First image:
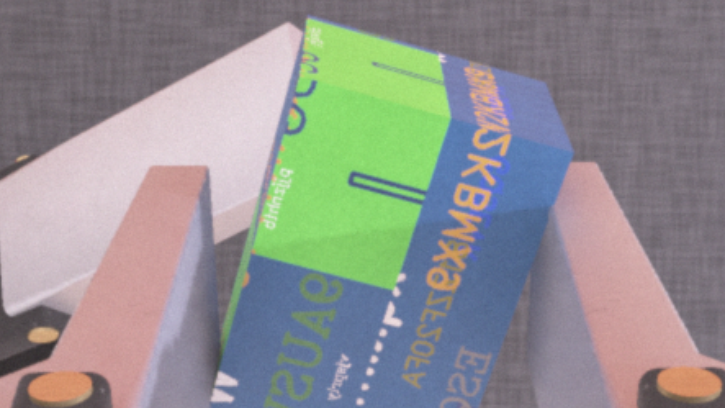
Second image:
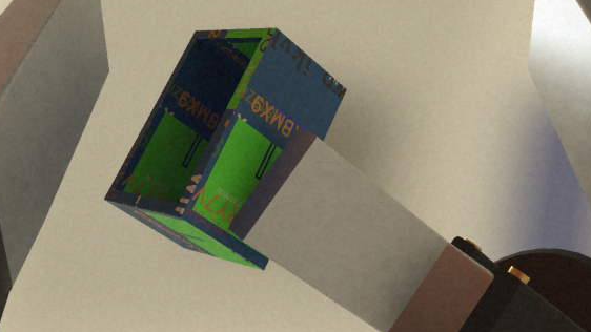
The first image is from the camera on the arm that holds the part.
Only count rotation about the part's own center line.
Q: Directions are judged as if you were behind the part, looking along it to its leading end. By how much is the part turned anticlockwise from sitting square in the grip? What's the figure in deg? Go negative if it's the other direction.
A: -17

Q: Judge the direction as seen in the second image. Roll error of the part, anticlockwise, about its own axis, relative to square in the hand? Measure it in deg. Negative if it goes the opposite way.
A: 17

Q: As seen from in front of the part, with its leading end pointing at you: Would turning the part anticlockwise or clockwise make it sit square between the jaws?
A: clockwise

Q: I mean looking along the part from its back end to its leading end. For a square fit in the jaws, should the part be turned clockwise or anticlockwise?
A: anticlockwise
